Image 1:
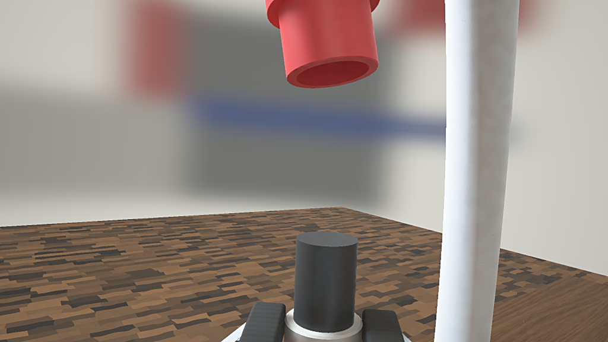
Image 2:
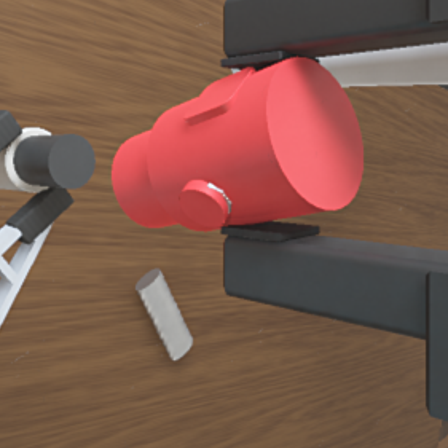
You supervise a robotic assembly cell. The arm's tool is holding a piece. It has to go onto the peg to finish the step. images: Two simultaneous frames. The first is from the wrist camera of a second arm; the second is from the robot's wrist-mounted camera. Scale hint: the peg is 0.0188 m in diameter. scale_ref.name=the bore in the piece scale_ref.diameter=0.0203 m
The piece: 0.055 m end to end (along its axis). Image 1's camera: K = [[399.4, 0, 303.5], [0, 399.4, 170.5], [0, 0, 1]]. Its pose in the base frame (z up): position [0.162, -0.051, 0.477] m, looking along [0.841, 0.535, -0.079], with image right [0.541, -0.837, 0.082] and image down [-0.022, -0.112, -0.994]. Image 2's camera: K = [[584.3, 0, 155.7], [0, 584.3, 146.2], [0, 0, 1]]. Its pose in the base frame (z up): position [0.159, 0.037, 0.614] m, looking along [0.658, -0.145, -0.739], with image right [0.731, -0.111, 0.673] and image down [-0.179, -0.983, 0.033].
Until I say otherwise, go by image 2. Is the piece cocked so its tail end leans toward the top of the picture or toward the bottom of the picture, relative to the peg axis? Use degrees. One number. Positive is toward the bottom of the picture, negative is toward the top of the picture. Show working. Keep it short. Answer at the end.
Leading end at (149, 181)
50 mm back along its center line: (299, 137)
If it were straight, that would be at (305, 191)
The difference has a component of 53.9 px toward the top of the picture
At about 4.82 px/mm, that's 53.9 / 4.82 = 11.2 mm
Its tail end leans asin(11.2 / 50) = 13° that way, so its leading end points toward the bottom of the picture
So: -13

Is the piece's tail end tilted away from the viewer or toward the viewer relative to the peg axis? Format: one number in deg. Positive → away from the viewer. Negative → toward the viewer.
-1

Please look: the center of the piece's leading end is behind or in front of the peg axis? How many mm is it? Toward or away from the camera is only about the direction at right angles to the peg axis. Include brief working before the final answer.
Image 2: leading end at (149, 181), peg at (72, 161)
Image 1: leading end at (332, 74), peg at (327, 238)
Let g be the gap along the axis, d the offset away from image 2's camera, and s the offset downward in image 2
s ≈ 4.7 mm
In image 2 it looks 21.0 mm out along the axis: 0.54 g + 0.84 d - 0.02 s = 21.0
In image 1 it looks 44.8 mm out along the axis: 0.97 g + 0.17 d - 0.16 s = 44.8
Solving: g = 48.0 mm, d = -5.7 mm
So: 5.7 mm in front

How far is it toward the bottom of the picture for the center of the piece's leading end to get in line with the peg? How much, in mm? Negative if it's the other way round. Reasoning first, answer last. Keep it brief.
Leading end at (149, 181), peg at (72, 161)
Gap along the axis ≈ 47.9 mm
Pushed straight on, it lands at (57, 174)
Its miss has a component of 14.0 px toward the bottom of the picture
Scale that way ≈ 2.97 px/mm
Offset = 14.0 / 2.97 = 4.7 mm
So: -4.7
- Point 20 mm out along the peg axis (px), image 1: (329, 172)
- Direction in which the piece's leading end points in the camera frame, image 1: [0.13, 0.99, -0.07]
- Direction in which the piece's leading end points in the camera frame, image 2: [-0.63, 0.23, 0.74]
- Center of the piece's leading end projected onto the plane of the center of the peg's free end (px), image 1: (325, 244)

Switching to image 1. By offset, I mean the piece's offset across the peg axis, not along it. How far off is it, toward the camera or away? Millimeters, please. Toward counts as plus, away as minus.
+7.4 mm

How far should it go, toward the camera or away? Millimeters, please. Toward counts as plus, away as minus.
-7.4 mm
